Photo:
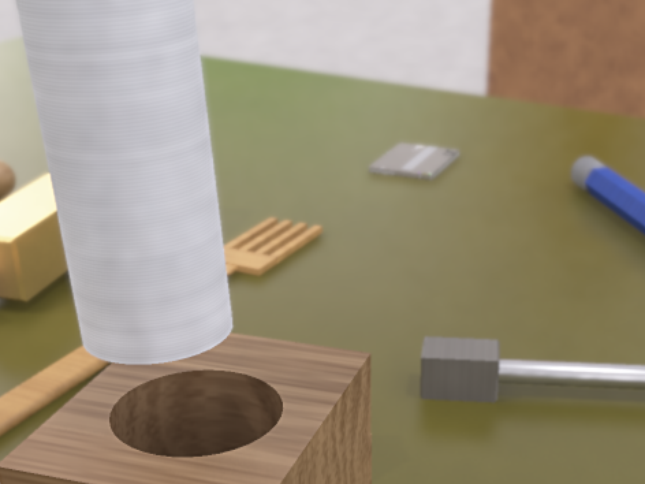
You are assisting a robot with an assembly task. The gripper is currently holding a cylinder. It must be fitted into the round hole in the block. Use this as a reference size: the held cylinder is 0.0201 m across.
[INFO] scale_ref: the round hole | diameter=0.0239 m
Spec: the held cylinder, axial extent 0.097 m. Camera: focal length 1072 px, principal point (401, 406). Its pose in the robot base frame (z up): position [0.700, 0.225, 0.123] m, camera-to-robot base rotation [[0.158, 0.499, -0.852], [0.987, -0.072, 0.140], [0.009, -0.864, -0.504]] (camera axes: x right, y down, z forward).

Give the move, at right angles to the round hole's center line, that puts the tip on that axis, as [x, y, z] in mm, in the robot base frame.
[2.8, 4.2, 0.0]

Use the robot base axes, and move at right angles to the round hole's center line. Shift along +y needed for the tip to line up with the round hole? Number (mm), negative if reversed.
4.2

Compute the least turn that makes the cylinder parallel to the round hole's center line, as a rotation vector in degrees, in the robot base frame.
[-2, 1, 0]

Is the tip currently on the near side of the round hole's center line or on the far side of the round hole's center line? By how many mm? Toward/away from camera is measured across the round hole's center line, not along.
far side, 3.1 mm

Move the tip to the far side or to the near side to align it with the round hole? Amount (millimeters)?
near side, 3.1 mm

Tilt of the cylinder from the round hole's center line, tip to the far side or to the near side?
near side

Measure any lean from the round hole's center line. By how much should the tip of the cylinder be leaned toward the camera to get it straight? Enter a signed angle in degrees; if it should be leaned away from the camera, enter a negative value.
-2°

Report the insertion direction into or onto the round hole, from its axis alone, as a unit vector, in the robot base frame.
[0.00, 0.00, -1.00]
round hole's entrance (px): (197, 410)
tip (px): (158, 330)
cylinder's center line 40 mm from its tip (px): (109, 22)
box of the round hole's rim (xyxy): [110, 370, 283, 457]
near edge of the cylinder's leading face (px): (160, 363)
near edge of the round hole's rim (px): (203, 456)
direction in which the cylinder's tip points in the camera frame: [0.03, 0.87, 0.49]
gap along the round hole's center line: 11.3 mm
